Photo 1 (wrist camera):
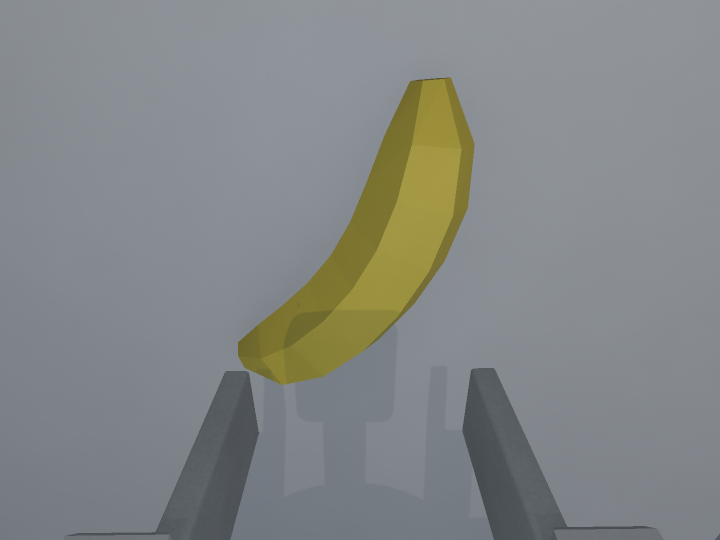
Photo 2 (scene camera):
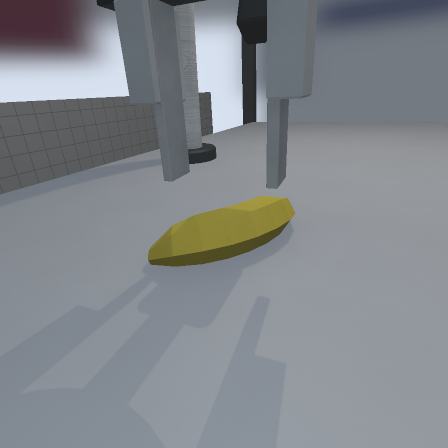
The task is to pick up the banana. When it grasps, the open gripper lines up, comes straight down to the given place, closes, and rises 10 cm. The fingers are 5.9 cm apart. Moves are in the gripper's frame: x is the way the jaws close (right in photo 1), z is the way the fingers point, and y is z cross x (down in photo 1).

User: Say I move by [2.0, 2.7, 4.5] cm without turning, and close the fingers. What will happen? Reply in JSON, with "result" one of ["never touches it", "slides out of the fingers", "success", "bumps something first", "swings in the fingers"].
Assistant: {"result": "bumps something first"}

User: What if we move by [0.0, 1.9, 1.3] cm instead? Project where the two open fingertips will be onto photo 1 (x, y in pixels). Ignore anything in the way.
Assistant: [270, 417] and [450, 415]
